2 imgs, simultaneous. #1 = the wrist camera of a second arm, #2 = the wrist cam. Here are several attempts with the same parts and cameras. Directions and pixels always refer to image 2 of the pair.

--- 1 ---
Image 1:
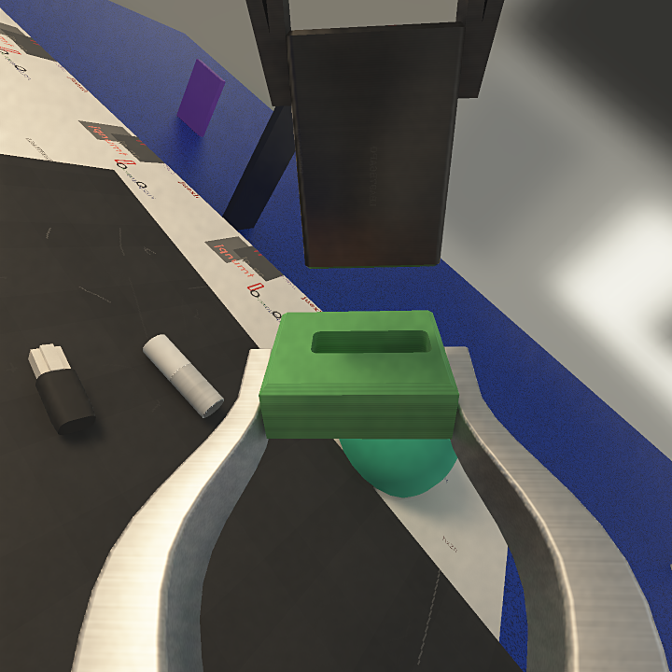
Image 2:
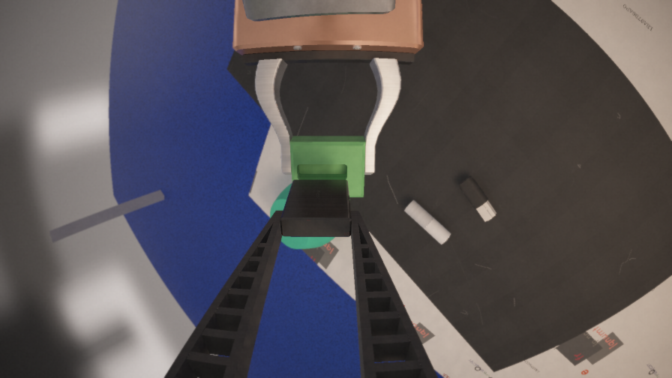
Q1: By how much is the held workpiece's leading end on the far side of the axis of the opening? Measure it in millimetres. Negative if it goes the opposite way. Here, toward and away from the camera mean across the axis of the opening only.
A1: 0.0
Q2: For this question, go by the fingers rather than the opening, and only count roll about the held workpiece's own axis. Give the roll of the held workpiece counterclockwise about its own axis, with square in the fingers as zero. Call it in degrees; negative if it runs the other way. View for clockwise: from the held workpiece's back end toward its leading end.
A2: 0.0
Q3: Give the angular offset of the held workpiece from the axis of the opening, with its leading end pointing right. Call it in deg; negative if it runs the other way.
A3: 0.0
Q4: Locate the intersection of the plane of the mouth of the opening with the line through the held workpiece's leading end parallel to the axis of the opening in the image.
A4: (322, 172)
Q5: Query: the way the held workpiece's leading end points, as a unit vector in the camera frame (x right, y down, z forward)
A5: [0.00, -0.41, 0.91]

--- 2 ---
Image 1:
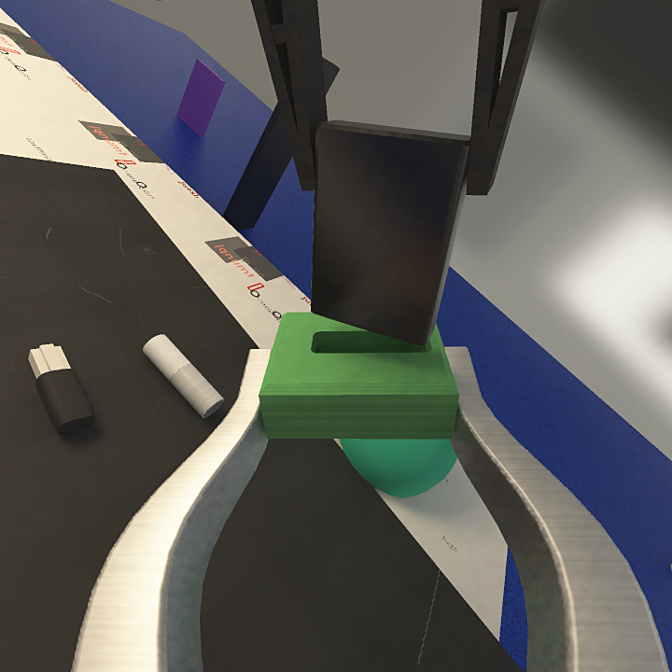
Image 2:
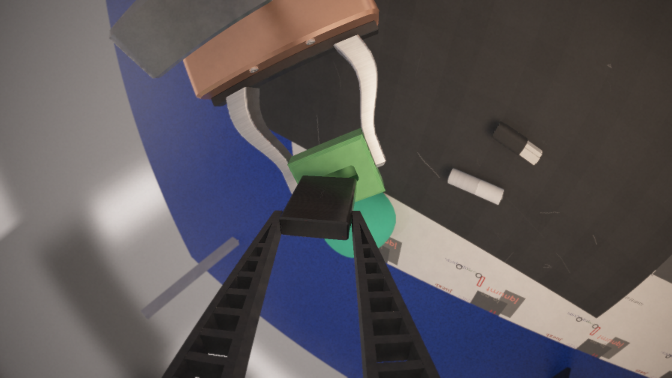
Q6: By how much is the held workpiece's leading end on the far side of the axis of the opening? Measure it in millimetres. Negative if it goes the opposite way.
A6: -1.8
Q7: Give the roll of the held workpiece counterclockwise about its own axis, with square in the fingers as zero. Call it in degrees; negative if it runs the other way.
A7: 0.2
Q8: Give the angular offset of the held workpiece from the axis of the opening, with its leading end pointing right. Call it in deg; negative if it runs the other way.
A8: 4.8
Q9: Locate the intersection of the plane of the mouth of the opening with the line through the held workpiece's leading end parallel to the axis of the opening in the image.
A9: (329, 178)
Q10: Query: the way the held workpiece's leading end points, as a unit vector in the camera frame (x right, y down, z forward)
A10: [0.14, -0.46, 0.88]

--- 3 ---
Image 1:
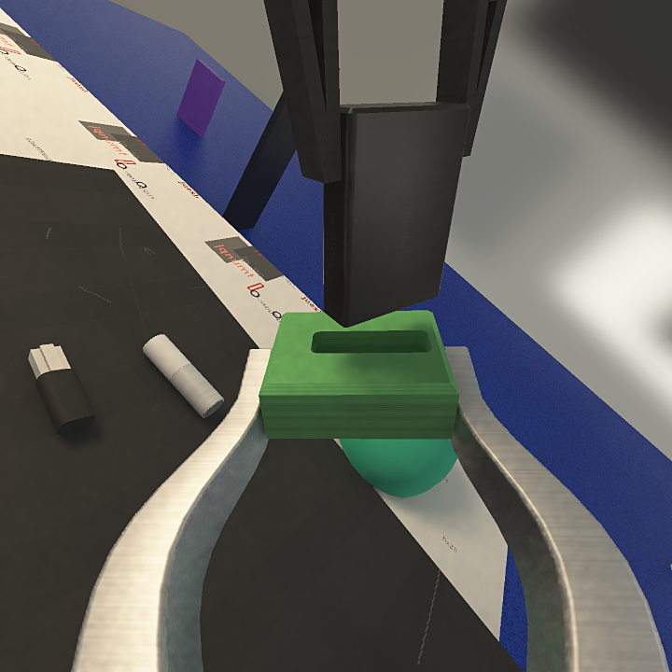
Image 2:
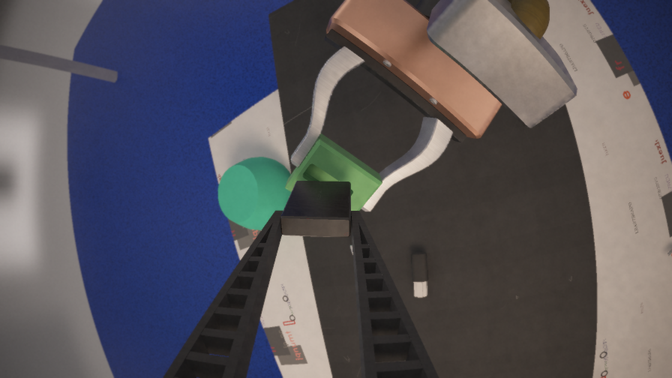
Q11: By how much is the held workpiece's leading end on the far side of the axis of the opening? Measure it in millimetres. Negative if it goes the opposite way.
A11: -1.7
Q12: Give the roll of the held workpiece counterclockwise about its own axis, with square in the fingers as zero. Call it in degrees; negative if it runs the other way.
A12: -0.1
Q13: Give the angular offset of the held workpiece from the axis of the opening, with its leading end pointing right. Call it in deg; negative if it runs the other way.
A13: 2.6
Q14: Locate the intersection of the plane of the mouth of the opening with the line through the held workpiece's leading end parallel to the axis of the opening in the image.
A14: (323, 181)
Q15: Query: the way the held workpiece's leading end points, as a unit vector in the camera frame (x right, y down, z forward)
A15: [0.04, -0.38, 0.92]

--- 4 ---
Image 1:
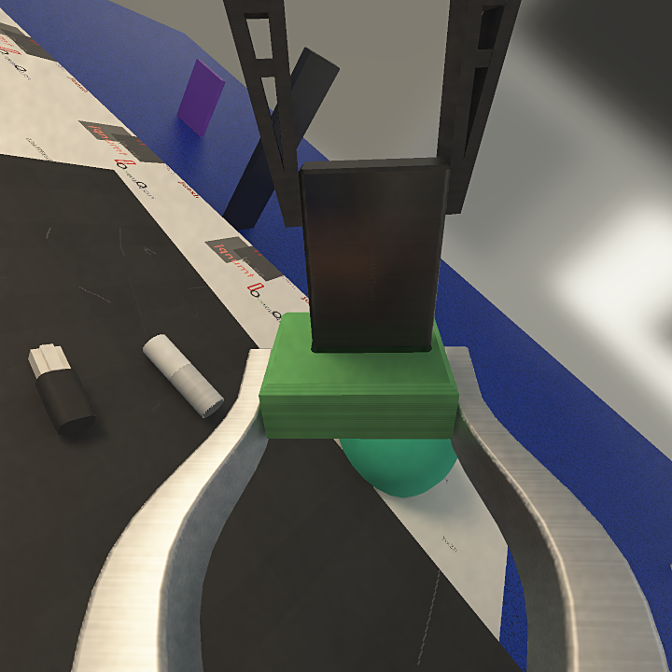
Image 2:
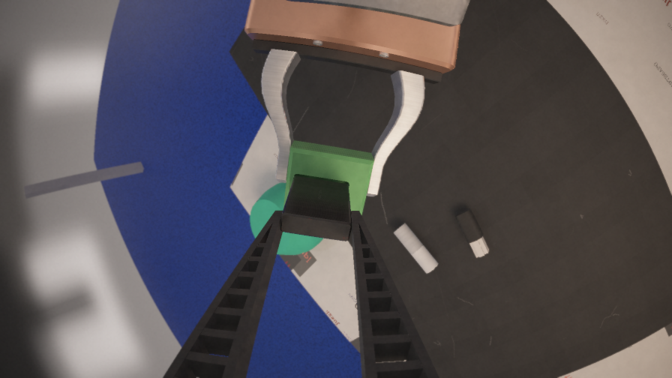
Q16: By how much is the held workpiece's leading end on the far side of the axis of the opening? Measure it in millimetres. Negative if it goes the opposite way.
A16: 0.3
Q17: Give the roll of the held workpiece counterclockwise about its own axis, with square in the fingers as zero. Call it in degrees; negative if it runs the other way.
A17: -9.7
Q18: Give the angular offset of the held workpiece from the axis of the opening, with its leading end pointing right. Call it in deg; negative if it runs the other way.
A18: 0.0
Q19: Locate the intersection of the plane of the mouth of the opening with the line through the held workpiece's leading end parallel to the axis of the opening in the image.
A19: (320, 186)
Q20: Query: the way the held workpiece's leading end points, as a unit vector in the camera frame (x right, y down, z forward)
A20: [0.00, -0.41, 0.91]

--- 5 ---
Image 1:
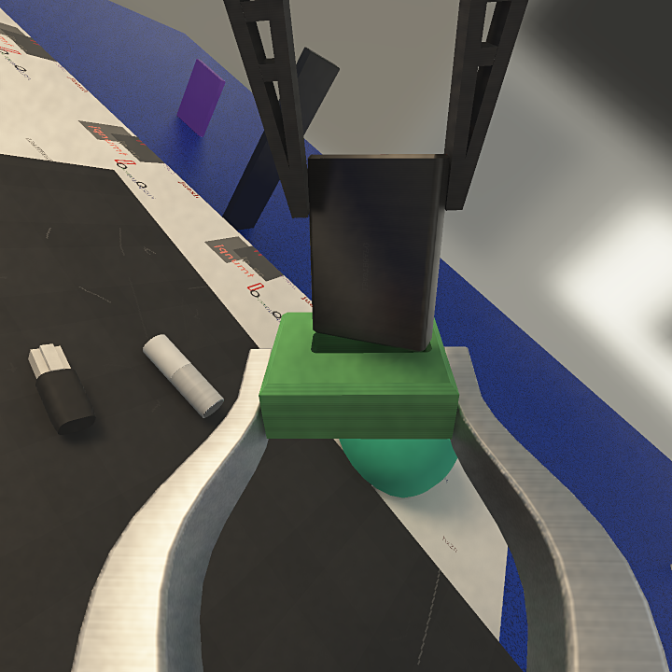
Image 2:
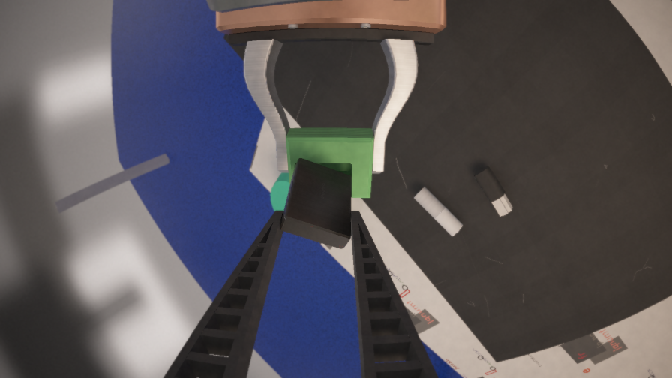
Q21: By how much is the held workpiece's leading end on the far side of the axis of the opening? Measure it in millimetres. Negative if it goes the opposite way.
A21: -0.3
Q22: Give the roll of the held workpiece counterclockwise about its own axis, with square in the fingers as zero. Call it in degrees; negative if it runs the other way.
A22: -22.7
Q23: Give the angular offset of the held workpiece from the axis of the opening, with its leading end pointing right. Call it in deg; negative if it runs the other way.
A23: 0.4
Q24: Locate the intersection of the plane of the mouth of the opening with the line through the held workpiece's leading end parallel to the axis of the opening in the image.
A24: (323, 171)
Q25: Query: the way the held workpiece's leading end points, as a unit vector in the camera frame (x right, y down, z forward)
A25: [0.05, -0.65, 0.76]
